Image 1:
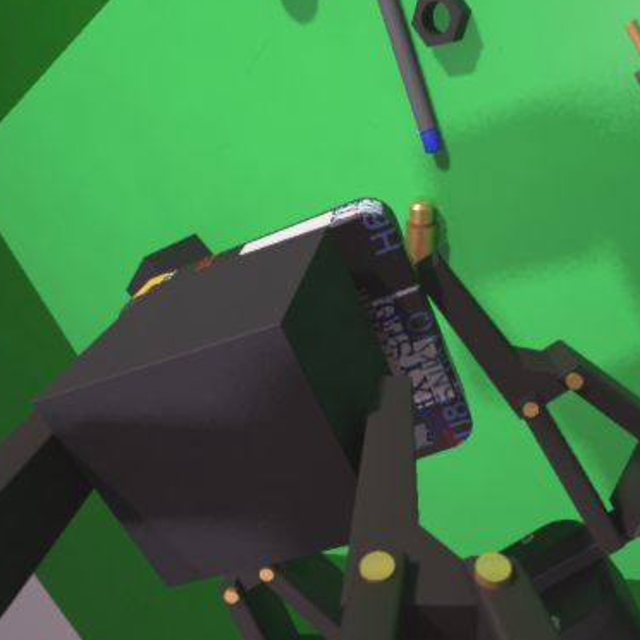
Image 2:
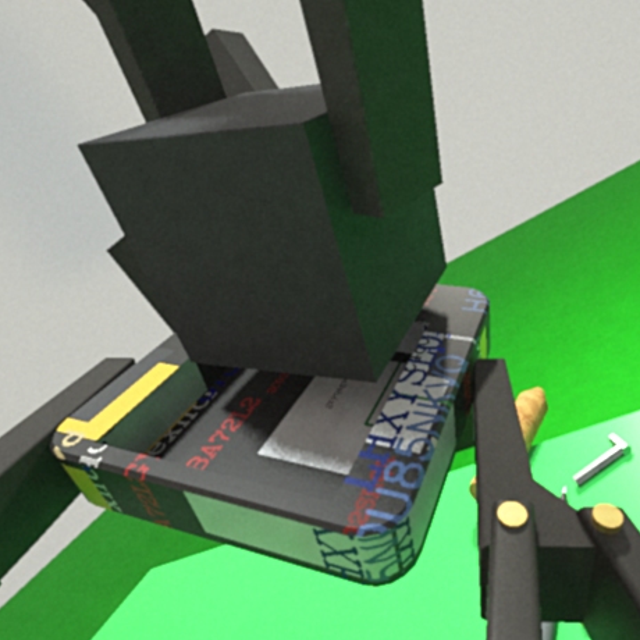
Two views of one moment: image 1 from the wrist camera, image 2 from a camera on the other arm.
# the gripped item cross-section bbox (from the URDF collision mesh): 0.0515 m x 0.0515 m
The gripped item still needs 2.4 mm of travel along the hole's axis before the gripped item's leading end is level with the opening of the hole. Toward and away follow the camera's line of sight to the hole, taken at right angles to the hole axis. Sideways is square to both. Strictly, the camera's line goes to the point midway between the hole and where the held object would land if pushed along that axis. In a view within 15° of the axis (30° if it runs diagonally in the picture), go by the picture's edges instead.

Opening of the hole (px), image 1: (313, 401)
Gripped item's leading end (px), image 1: (279, 338)
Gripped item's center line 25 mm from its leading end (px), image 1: (255, 388)
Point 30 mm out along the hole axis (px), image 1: (302, 468)
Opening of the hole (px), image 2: (283, 374)
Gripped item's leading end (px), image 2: (330, 311)
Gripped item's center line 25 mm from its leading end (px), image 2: (304, 227)
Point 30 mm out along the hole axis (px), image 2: (248, 263)
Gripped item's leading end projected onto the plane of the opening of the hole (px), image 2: (332, 318)
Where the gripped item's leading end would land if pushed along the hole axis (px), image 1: (280, 334)

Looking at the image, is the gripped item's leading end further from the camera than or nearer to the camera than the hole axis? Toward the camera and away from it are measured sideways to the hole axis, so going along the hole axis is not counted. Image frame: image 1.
Nearer

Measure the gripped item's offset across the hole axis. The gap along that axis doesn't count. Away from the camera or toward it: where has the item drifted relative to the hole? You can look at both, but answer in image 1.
Toward it

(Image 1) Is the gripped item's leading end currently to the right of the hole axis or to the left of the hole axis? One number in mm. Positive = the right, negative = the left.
-13.5

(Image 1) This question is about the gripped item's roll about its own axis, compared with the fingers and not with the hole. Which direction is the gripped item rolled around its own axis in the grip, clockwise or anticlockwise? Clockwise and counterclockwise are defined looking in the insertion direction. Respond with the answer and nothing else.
Anticlockwise

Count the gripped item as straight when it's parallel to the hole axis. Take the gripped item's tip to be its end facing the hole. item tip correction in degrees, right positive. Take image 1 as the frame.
-4

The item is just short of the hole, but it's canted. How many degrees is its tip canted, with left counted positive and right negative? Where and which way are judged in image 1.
-4°

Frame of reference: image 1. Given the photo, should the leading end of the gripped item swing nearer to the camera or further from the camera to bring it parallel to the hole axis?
Further
